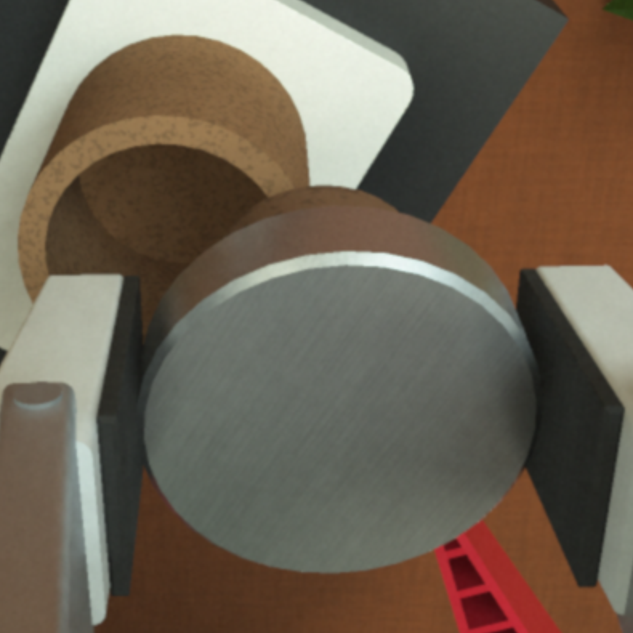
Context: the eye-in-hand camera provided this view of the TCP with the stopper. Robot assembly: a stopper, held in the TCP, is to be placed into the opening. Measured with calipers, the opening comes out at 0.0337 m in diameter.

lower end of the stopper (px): (318, 283)
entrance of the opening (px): (166, 259)
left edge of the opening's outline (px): (45, 254)
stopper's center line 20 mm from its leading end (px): (330, 366)
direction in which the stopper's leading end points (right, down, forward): [-0.01, -0.58, 0.82]
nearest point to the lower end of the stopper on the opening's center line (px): (165, 263)
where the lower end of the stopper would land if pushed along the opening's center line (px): (318, 279)
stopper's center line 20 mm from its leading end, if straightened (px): (324, 358)
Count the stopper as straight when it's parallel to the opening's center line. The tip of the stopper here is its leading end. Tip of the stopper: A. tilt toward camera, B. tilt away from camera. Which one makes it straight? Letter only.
B
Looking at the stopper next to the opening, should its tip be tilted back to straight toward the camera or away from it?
Its tip should be tilted back away from the camera.
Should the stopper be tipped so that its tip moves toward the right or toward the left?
Its tip should move toward the right.
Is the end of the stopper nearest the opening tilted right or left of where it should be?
left
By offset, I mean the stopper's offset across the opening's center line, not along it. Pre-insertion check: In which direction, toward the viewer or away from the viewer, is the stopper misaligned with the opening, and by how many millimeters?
Away from the viewer, 2.2 mm
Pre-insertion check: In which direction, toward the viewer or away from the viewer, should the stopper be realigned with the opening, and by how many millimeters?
Toward the viewer, 2.2 mm
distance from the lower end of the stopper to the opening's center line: 0.0213 m
